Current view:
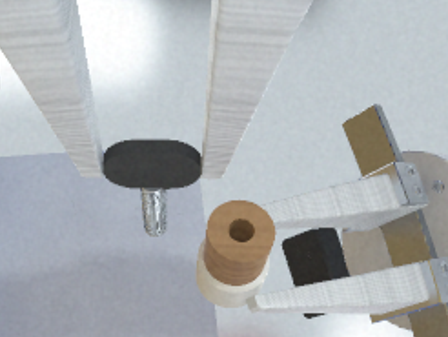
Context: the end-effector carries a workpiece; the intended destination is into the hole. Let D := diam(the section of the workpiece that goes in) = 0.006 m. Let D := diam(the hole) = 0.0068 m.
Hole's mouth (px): (241, 230)
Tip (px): (155, 227)
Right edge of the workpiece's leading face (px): (166, 228)
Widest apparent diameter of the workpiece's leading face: 22 px
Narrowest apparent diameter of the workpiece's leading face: 20 px
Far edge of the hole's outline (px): (242, 218)
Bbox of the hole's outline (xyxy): [228, 218, 254, 241]
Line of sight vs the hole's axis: 27 degrees
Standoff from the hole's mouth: 0 mm
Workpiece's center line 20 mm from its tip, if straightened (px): (153, 188)
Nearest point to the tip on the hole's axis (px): (241, 229)
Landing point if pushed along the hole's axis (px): (155, 227)
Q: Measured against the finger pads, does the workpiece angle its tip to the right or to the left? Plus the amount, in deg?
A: 0 degrees
